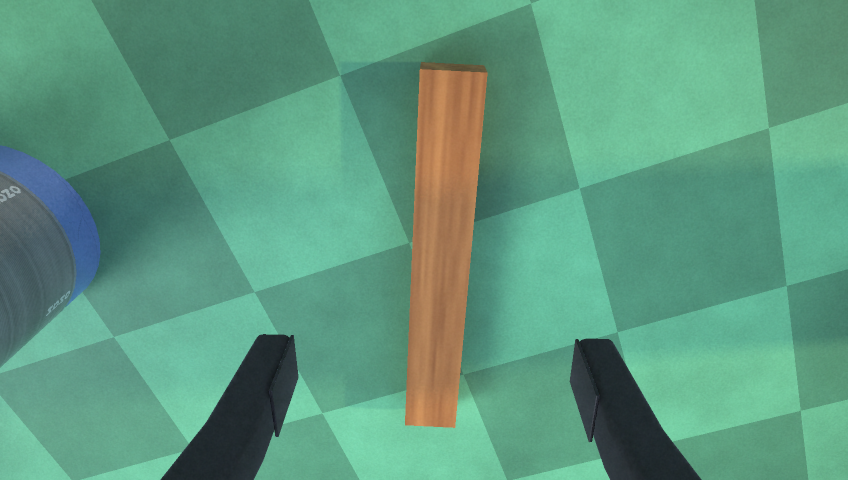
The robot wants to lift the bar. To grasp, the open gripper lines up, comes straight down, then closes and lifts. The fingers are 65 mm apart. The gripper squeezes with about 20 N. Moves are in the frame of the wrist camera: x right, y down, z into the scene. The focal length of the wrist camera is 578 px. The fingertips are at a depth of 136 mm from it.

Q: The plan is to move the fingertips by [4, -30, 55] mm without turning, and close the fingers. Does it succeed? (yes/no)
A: yes

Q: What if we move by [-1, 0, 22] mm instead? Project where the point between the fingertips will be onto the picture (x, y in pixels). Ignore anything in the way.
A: [430, 342]

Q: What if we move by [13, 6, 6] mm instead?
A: [484, 377]

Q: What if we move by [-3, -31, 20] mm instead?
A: [422, 229]

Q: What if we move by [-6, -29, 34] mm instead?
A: [412, 237]

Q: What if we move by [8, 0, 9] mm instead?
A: [465, 351]

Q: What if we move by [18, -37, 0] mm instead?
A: [508, 201]
